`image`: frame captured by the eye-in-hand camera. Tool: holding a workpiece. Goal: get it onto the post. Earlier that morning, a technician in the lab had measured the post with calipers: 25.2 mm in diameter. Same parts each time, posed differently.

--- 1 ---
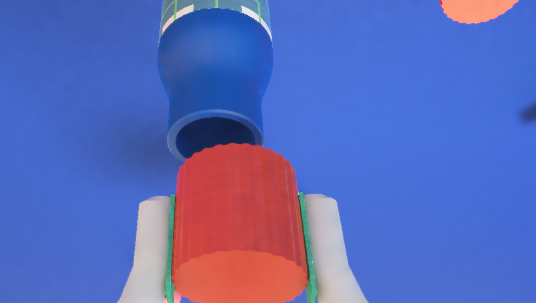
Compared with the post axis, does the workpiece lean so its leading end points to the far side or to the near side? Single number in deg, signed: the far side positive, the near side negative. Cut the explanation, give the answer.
0.0

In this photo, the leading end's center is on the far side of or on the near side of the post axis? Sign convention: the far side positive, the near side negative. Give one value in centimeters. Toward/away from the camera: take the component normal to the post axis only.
0.47

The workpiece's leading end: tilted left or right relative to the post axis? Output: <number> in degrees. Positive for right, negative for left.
0.0

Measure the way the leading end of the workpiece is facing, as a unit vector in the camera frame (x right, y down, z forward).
[0.04, -0.72, 0.70]

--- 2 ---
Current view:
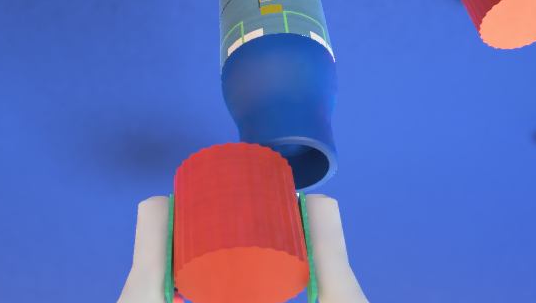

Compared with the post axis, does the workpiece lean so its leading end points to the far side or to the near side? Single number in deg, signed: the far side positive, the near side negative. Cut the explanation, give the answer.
1.0

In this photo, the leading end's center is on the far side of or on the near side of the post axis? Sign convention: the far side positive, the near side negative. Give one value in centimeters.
-0.33

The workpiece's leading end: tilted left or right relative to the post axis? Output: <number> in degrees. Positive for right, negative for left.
-2.5

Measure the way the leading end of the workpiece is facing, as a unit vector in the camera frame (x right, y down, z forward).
[-0.01, -0.70, 0.72]

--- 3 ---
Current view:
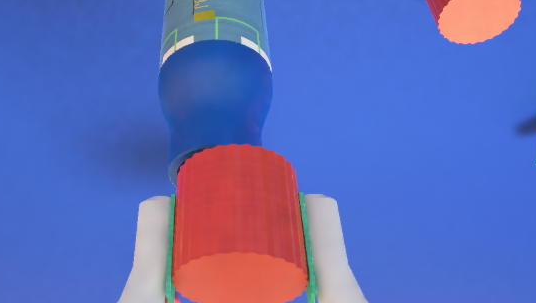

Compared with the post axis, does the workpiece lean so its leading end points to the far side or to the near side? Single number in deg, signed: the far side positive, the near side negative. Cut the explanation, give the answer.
-1.0

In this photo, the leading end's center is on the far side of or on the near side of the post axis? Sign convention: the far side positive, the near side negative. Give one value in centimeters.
-0.28

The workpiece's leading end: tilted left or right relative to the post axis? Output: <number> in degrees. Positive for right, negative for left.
0.7

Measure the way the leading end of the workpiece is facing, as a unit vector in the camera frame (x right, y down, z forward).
[0.04, -0.73, 0.68]

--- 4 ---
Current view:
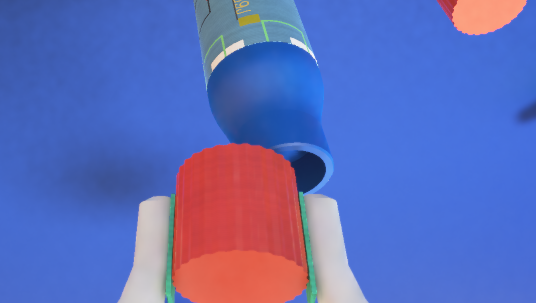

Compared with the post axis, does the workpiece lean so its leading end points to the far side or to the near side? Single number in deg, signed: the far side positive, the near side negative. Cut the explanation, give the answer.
-1.2

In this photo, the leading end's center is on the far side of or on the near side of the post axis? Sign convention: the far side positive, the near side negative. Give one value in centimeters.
-0.51

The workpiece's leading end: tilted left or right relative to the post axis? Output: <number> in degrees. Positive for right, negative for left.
6.4

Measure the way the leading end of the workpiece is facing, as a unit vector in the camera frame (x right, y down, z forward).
[0.03, -0.72, 0.70]

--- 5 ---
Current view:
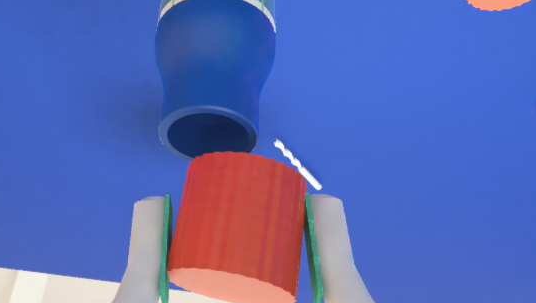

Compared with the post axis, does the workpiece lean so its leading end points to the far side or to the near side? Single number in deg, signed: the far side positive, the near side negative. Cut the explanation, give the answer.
-8.1

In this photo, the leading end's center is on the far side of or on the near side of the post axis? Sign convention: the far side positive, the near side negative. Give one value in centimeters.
0.77

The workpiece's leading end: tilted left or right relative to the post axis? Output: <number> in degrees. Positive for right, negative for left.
6.9

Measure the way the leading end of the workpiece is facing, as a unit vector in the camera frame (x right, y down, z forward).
[0.20, -0.83, 0.51]

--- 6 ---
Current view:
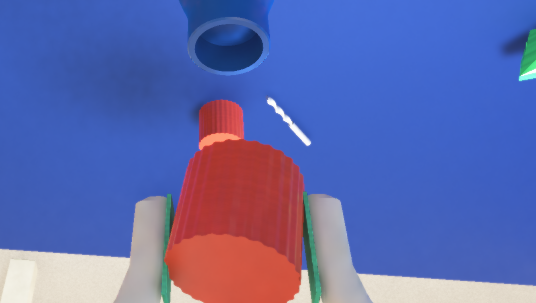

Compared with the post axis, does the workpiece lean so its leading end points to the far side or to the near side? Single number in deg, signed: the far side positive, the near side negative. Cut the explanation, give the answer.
10.3

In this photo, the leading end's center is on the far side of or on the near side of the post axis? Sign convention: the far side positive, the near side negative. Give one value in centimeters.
0.31

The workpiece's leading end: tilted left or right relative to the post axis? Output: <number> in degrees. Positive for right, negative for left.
8.5

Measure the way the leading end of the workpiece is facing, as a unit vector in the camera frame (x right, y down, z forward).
[0.19, -0.63, 0.75]
